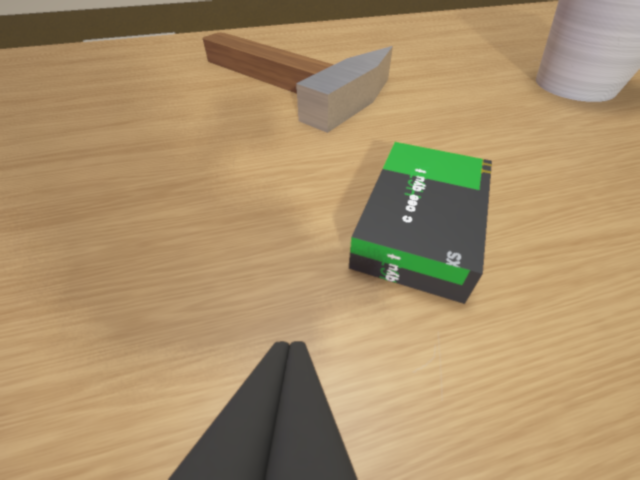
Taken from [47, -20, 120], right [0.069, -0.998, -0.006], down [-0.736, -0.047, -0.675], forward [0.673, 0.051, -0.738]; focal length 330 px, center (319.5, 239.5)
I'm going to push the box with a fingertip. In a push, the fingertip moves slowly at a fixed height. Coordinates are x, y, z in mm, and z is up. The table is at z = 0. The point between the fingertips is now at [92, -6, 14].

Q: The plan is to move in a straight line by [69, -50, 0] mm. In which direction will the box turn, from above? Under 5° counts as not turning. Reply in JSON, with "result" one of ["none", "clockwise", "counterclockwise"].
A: {"result": "none"}
